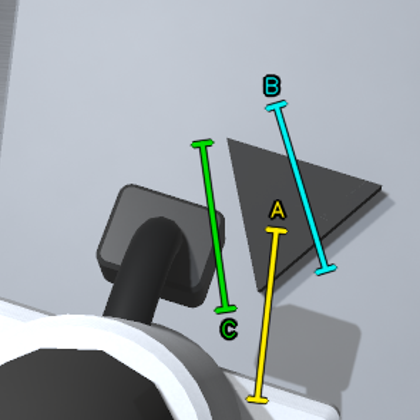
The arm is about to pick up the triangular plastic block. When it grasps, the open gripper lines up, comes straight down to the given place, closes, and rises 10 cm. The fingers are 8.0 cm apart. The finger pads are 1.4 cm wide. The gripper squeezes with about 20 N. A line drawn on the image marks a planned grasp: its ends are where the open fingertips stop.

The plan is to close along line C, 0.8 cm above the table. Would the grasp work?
No.
